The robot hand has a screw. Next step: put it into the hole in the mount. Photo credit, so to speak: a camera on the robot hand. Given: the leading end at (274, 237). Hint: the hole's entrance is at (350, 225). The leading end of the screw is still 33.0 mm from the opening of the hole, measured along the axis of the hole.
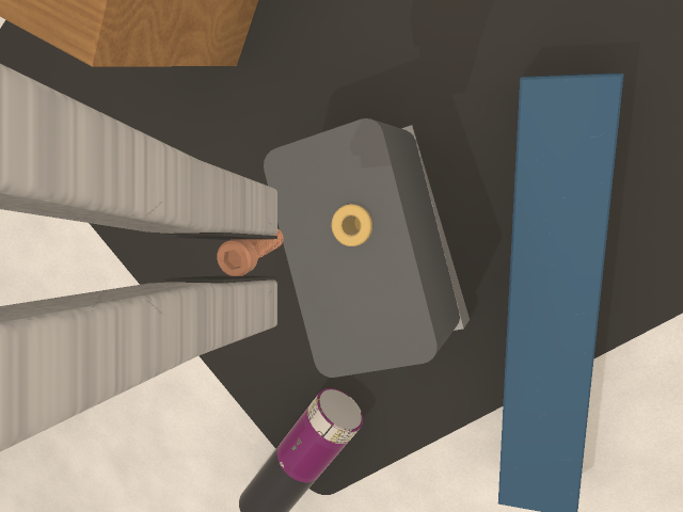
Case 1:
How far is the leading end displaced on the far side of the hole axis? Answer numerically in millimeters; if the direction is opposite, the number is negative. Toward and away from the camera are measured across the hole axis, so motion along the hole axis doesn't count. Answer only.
6.9
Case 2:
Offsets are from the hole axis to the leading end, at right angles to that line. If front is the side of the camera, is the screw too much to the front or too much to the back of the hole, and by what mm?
Too much to the back, 6.9 mm.
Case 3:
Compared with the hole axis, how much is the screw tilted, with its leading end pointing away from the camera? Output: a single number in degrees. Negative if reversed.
1
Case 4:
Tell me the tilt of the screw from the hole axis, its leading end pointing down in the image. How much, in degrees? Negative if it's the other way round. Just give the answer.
-8
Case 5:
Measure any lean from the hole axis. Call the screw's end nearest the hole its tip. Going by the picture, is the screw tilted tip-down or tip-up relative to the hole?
tip-up
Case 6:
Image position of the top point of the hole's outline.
(348, 215)
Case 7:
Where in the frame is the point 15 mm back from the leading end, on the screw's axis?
(244, 253)
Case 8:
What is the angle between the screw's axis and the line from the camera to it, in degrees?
29°
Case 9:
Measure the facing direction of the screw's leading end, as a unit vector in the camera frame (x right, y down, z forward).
[0.32, -0.26, 0.91]
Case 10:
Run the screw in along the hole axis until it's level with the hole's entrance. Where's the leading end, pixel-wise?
(328, 226)
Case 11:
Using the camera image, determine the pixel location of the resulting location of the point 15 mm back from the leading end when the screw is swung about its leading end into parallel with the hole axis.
(240, 243)
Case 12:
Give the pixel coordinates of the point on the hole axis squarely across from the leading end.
(300, 236)
